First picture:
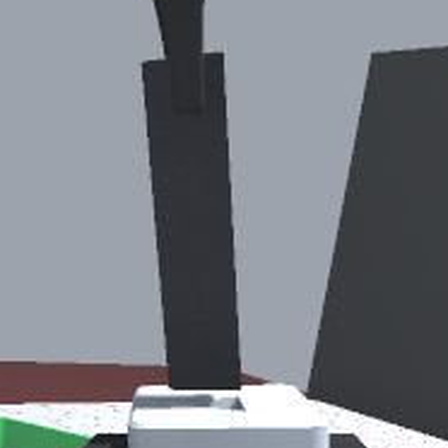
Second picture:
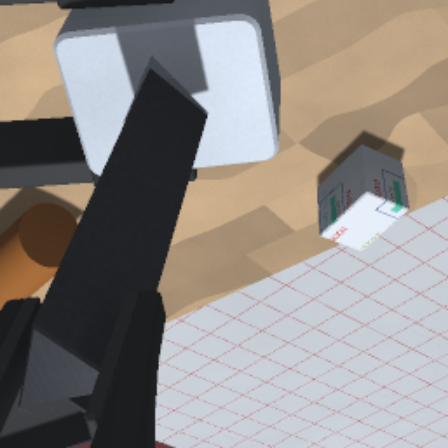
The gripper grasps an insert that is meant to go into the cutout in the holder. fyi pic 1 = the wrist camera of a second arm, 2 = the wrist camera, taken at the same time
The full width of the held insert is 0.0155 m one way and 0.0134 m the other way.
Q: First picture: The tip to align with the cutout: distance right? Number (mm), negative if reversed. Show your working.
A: Tip at (211, 385), cutout at (216, 402)
Gap along the axis ≈ 3.4 mm
Pushed straight in, it lands at (211, 401)
Its miss has a component of 4.7 px left
Scale that way ≈ 4.83 px/mm
Offset = 4.7 / 4.83 = 1.0 mm
Final answer: 1.0
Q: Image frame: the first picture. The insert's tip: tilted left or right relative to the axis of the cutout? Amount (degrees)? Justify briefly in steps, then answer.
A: Tip at (211, 385)
50 mm back along its center line: (194, 123)
If it were straight, that would be at (211, 124)
The difference has a component of 17.1 px left
At about 5.32 px/mm, that's 17.1 / 5.32 = 3.2 mm
Its tail end leans asin(3.2 / 50) = 4° that way, so its tip points right
Final answer: Right, 4°
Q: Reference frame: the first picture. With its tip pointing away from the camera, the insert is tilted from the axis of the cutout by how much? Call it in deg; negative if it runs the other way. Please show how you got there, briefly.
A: If it were straight, the insert would be seen about 80° from end-on
It's seen about 77° from end-on
Its tail end leans 80 - 77 = 3° closer to the camera, so its tip points farther from the camera
Final answer: 3
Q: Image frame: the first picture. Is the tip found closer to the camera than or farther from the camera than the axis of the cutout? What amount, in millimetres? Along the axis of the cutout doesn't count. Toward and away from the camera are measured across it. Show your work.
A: The first picture: tip at (211, 385), cutout at (216, 402)
The second picture: tip at (165, 103), cutout at (161, 97)
Let g be the gap along the axis, d the offset away from the first picture's camera, and s the offset to the right in the first picture
s ≈ -1.0 mm
In the first picture it looks 3.6 mm out along the axis: 0.98 g + 0.19 d = 3.6
In the second picture it looks 1.1 mm across the axis (right is positive): 0.94 d + 0.33 s = 1.1
Solving: g = 3.4 mm, d = 1.5 mm
Final answer: Farther, 1.5 mm
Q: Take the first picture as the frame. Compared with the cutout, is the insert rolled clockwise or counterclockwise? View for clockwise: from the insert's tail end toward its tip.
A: Counterclockwise
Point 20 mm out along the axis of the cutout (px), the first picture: (216, 304)
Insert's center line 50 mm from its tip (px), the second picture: (85, 307)
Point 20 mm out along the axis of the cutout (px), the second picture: (143, 164)
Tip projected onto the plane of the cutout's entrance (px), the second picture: (167, 93)
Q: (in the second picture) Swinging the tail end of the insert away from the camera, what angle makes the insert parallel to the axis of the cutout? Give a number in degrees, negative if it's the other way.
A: 2
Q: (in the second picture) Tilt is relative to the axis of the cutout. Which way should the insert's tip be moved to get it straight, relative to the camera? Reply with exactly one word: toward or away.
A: toward
